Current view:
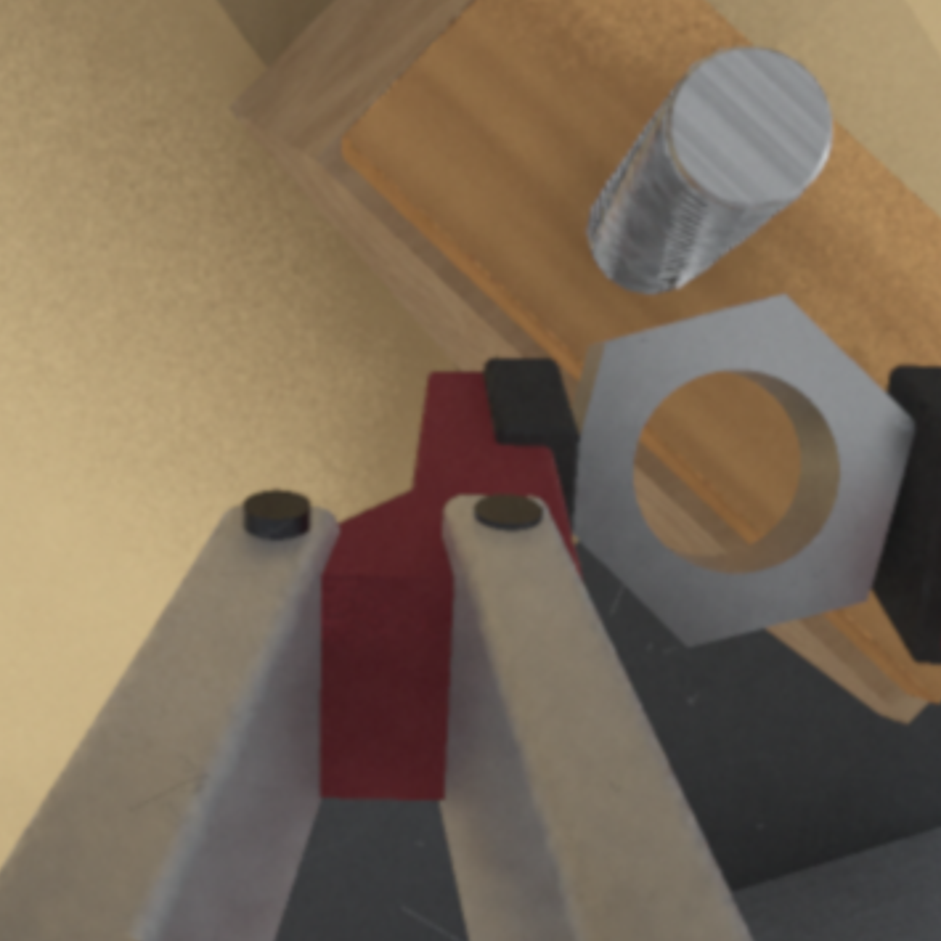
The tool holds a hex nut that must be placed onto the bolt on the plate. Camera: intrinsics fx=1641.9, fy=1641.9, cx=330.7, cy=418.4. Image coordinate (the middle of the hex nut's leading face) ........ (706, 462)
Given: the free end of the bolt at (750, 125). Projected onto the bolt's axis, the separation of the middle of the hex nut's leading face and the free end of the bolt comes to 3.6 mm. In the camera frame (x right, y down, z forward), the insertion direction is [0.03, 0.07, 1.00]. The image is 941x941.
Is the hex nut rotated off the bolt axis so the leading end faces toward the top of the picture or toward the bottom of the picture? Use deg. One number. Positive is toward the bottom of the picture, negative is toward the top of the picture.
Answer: -5
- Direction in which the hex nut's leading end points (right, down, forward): [0.05, -0.03, 1.00]
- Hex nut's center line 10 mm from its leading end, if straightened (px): (730, 457)
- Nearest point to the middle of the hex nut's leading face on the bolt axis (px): (759, 116)
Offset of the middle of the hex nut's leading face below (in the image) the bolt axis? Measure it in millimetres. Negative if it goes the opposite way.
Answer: 31.3
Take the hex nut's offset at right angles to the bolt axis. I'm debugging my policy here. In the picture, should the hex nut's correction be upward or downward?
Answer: Upward
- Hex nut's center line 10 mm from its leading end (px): (727, 469)
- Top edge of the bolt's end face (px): (748, 49)
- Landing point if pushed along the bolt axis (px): (698, 464)
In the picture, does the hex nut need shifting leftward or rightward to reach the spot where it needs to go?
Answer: It needs shifting rightward.
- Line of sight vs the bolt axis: 19 degrees
